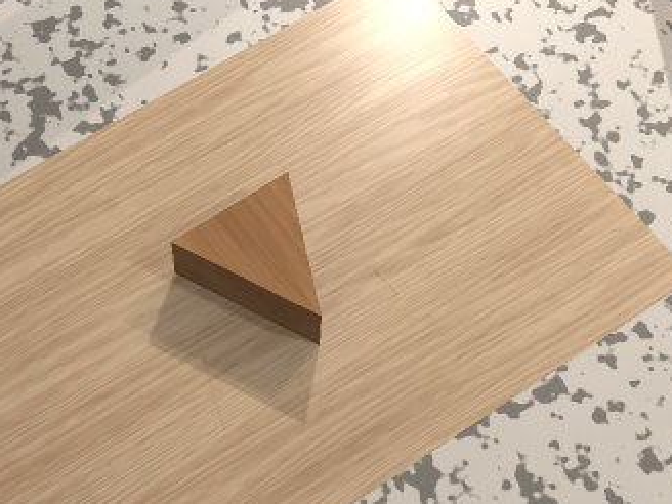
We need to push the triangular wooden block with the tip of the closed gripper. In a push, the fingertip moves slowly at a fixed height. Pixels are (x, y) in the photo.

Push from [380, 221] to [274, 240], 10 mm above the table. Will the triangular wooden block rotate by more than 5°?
Yes.
